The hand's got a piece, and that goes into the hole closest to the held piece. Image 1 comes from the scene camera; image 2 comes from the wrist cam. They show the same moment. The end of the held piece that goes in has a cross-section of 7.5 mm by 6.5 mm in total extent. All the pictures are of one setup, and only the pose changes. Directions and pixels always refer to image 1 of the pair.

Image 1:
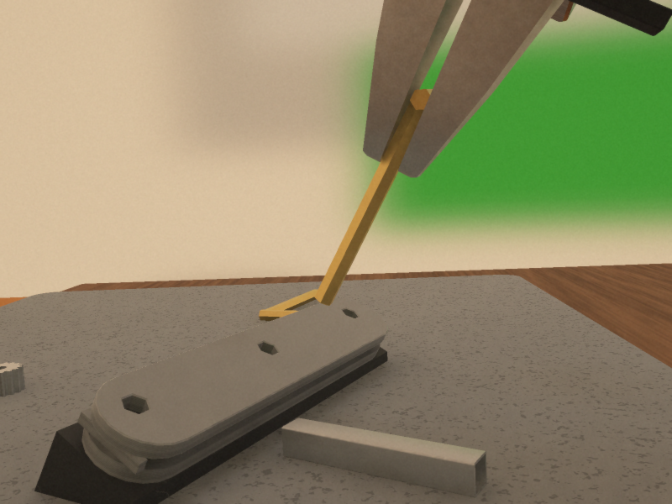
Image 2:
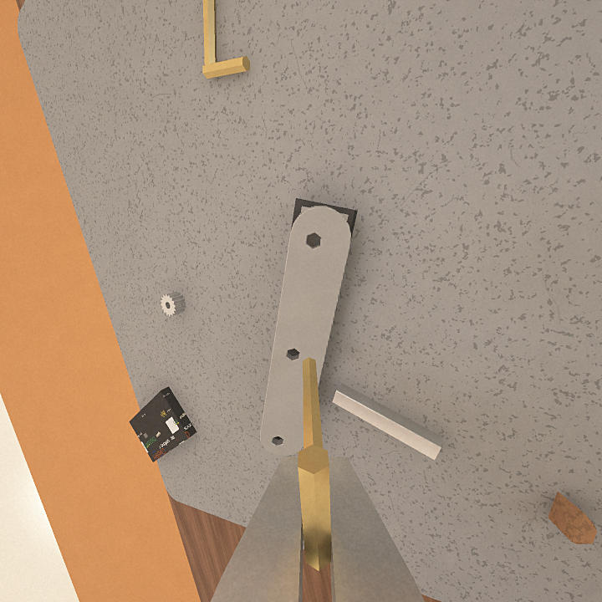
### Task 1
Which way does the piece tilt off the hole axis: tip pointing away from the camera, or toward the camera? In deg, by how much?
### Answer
Away, 1°
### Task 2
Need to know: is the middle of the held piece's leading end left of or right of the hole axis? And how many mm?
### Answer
Right, 11.6 mm
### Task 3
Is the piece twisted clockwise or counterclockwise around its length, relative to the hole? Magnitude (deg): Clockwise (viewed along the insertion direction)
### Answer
Counterclockwise, 13°
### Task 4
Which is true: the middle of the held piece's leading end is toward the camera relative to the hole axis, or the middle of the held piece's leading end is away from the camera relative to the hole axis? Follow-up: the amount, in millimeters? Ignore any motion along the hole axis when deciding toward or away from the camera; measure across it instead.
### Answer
Away, 7.0 mm
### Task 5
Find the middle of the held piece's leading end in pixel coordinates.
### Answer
(323, 300)
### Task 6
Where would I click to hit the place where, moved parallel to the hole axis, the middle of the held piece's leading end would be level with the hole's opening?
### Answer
(299, 352)
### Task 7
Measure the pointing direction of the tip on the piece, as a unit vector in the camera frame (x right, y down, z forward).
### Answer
[-0.41, 0.85, 0.34]

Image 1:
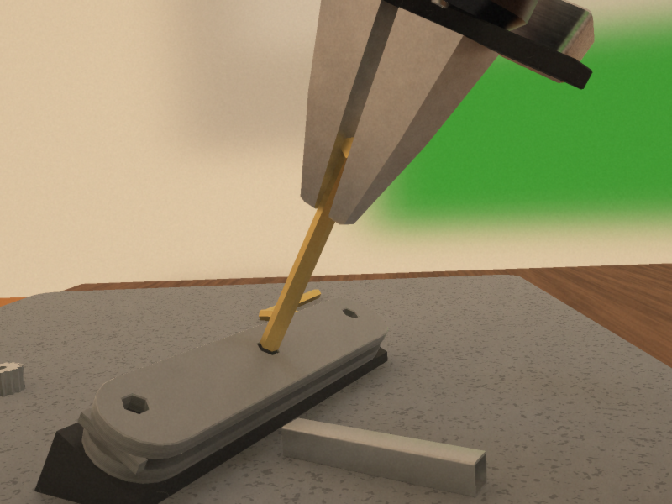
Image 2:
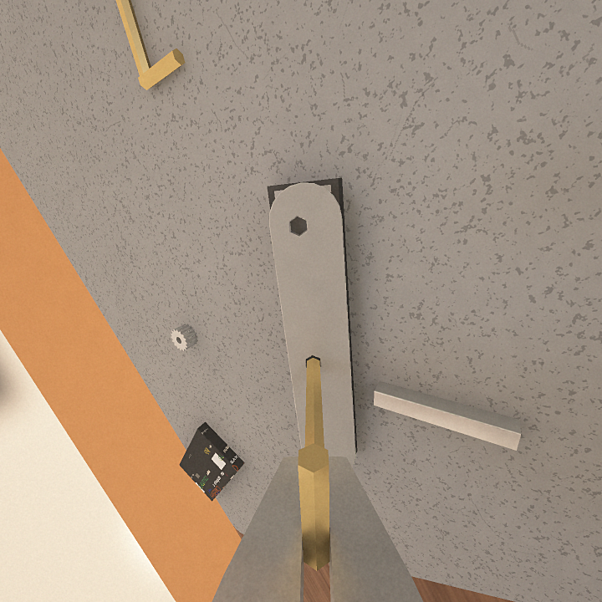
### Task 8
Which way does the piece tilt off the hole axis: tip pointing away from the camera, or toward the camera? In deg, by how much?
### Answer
0°
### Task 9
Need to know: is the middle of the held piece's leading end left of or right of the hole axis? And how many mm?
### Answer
0.0 mm
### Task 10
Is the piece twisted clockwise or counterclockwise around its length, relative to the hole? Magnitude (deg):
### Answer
Clockwise, 4°
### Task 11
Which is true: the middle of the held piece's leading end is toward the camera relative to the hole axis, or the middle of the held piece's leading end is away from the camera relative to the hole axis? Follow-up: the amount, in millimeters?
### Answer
0.0 mm
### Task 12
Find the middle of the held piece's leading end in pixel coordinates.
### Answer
(268, 346)
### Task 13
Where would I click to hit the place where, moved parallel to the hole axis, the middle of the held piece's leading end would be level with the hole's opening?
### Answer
(268, 347)
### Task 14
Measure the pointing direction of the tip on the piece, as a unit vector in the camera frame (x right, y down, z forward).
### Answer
[-0.39, 0.86, 0.32]

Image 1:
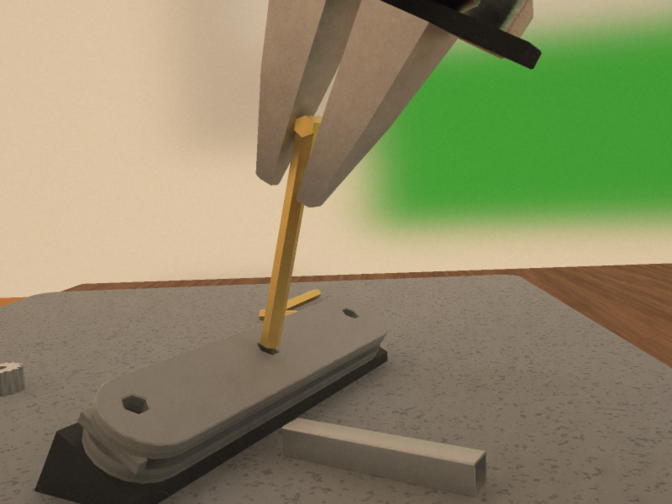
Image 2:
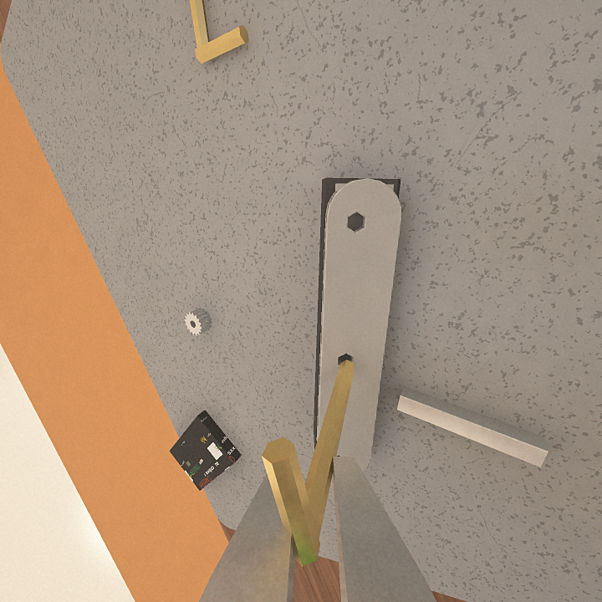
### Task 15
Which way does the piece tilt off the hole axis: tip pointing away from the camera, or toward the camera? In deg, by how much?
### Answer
Toward, 6°
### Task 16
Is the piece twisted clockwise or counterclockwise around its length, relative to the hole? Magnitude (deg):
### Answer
Counterclockwise, 13°
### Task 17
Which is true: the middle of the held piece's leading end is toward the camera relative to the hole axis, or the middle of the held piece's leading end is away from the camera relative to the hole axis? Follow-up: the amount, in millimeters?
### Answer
Toward, 1.6 mm
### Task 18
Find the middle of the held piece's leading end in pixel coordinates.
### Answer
(269, 345)
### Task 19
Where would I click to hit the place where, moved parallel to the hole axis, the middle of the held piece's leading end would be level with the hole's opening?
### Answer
(267, 349)
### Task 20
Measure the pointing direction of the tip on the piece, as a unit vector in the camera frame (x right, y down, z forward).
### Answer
[-0.18, 0.96, 0.23]
